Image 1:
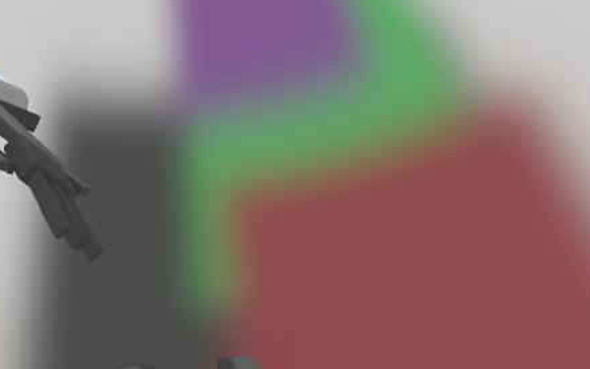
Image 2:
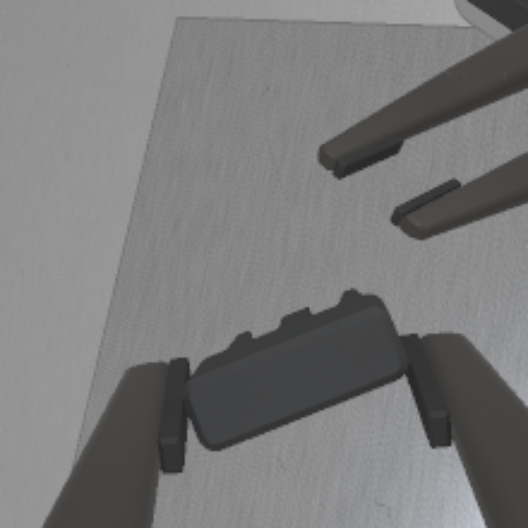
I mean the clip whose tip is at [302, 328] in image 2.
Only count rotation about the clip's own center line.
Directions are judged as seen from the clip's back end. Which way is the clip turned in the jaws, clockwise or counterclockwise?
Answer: counterclockwise
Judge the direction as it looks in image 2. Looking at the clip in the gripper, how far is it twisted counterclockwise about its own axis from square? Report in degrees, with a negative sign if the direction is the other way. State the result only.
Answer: +16
